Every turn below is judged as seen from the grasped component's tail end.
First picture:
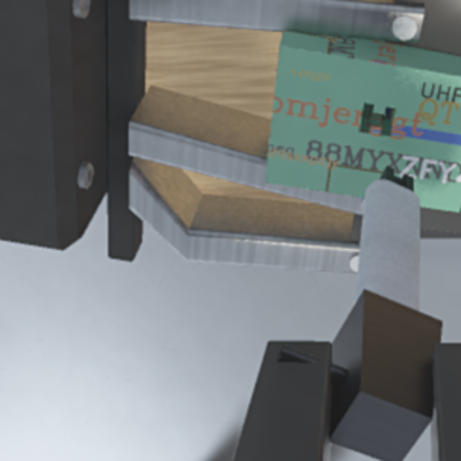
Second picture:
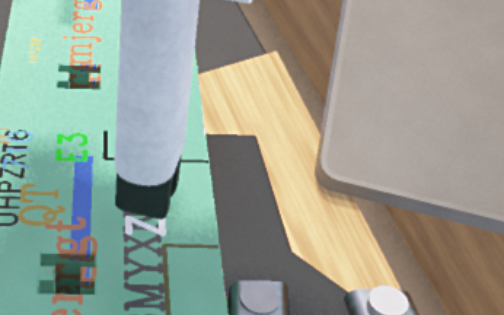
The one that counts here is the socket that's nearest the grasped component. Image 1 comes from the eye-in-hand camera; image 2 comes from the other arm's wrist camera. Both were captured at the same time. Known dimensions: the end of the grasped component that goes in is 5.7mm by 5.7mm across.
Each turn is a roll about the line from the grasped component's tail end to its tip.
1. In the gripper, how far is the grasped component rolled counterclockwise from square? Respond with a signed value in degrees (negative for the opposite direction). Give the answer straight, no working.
-25
